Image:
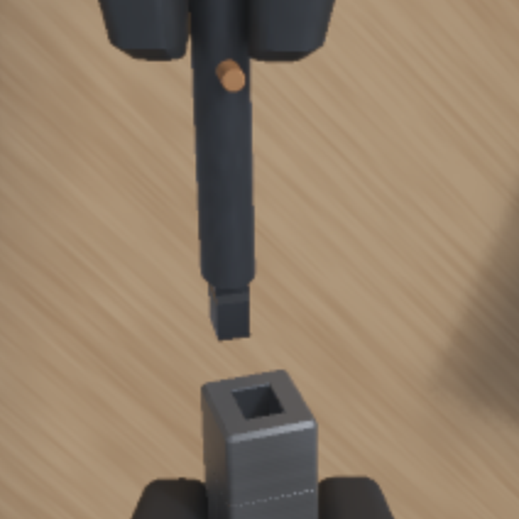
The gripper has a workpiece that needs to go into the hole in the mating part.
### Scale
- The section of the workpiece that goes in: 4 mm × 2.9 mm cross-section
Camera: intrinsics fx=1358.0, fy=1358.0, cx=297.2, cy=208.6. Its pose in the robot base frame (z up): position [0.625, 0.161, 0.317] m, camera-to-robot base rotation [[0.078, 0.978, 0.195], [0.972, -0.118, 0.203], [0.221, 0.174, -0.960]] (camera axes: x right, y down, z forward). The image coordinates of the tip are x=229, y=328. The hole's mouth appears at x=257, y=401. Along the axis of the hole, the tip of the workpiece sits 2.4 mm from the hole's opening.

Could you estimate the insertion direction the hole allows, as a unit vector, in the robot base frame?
[0.97, -0.01, -0.25]

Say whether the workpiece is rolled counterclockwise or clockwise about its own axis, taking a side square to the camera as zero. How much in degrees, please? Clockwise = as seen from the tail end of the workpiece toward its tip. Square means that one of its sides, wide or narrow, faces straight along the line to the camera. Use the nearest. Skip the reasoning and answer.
counterclockwise, 10°

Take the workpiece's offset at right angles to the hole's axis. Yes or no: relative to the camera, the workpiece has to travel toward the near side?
Yes

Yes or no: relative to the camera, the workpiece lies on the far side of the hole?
Yes

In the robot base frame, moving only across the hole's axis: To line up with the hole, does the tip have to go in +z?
yes

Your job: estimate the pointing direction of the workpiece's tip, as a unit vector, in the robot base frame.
[0.97, -0.01, -0.25]

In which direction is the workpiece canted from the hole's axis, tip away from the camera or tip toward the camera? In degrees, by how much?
0°

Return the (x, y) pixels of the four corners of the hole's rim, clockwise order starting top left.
x=231, y=390, x=268, y=384, x=284, y=411, x=246, y=418

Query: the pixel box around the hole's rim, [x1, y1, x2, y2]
[231, 384, 284, 418]

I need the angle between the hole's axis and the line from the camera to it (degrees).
57°

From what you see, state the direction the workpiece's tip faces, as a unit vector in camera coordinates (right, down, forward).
[0.01, 0.90, 0.43]

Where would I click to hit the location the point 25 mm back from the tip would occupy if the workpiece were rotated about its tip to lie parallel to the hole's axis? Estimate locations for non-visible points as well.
x=220, y=58

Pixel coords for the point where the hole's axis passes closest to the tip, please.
x=257, y=377

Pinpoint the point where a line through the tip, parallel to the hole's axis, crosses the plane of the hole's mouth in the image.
x=230, y=351
